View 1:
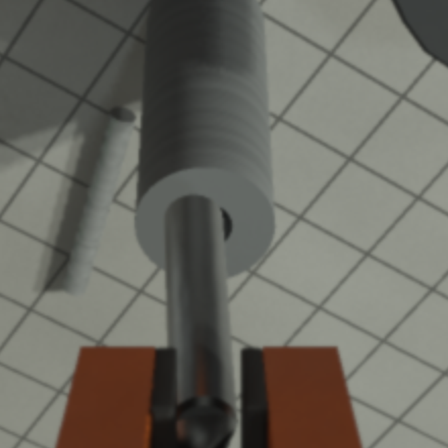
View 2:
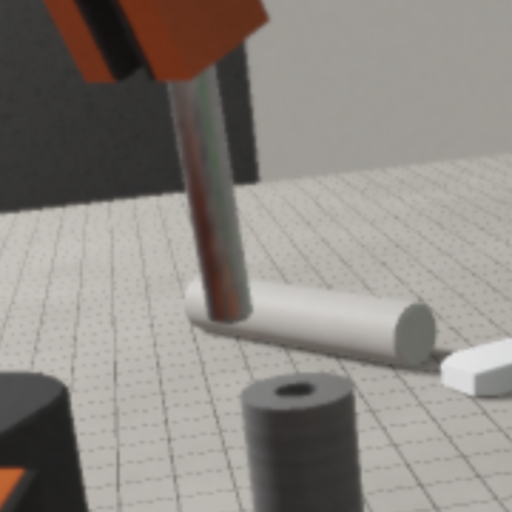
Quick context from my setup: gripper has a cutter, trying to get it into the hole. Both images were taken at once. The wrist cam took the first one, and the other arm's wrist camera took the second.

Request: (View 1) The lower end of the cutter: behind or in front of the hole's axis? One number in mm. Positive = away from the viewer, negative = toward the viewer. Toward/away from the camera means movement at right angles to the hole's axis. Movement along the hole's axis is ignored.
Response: -13
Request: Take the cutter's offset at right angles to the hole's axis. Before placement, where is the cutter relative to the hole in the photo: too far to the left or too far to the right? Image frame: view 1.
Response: It's too far to the left.
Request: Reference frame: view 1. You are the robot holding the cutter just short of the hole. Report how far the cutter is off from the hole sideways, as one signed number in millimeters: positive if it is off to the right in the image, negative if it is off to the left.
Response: -2 mm
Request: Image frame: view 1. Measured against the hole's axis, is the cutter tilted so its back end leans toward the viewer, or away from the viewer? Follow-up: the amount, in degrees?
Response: toward, 2°
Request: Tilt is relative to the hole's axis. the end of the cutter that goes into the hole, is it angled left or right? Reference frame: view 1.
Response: left
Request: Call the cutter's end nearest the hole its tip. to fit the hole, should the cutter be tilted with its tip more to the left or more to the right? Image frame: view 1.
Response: right
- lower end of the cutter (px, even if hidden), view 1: (193, 215)
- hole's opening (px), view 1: (204, 226)
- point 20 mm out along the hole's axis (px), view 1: (204, 323)
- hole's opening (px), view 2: (296, 389)
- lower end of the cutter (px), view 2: (231, 319)
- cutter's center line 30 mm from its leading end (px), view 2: (197, 115)
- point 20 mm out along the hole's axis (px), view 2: (284, 268)
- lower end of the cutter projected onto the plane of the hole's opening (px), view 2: (242, 413)
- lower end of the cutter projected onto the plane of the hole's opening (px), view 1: (193, 145)
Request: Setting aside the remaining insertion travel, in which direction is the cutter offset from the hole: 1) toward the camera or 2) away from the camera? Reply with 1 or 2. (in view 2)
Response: 1
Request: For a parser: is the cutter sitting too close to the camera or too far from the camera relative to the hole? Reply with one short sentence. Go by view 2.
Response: It is too close to the camera.
